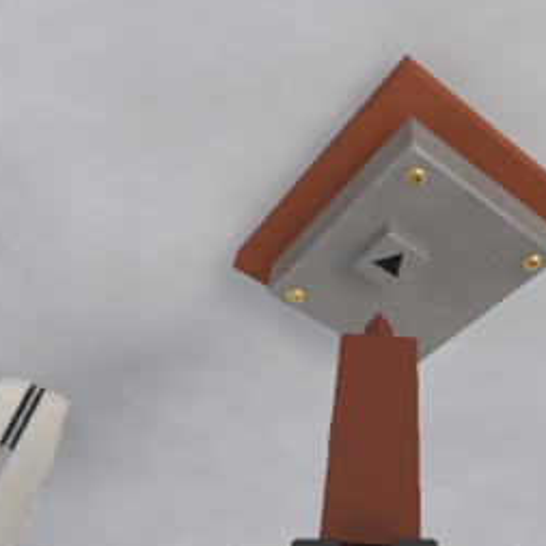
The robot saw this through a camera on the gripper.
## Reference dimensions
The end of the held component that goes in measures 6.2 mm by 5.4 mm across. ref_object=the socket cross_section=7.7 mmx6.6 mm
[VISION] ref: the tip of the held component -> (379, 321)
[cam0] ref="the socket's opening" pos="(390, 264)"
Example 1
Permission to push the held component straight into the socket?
Not yet. Tilt the held component's tail end 2° towards the camera, pivoting on its tip. Roll it 37° clockwise, as seen from its tail end. Move the held component 2.7 mm right and 2.4 mm towards the camera. Then slide it straight in.
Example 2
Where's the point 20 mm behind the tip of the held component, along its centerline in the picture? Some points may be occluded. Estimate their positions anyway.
(375, 399)
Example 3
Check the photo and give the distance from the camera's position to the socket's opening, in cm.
13.8 cm
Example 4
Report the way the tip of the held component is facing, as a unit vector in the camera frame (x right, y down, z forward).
[0.05, -0.68, 0.73]
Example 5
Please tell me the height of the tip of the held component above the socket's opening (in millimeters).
16.2
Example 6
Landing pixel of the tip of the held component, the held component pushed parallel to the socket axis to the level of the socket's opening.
(379, 272)
